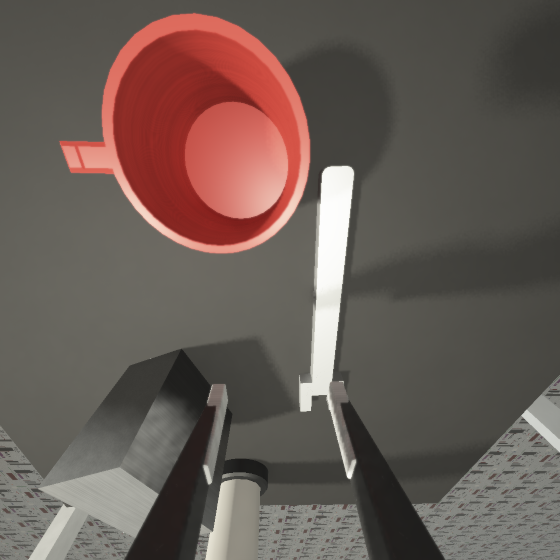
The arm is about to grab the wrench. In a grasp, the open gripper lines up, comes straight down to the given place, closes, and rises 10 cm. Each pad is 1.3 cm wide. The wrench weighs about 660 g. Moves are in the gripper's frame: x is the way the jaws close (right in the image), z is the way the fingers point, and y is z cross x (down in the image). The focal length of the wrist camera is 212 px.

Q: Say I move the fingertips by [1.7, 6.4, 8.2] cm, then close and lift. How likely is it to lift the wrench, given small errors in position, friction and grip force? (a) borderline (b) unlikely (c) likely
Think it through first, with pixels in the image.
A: Open fingertips: [262, 361] and [318, 360]
Their height above the table: 0.5 cm
Way in: a finger hits the wrench at [325, 370].
Answer: b
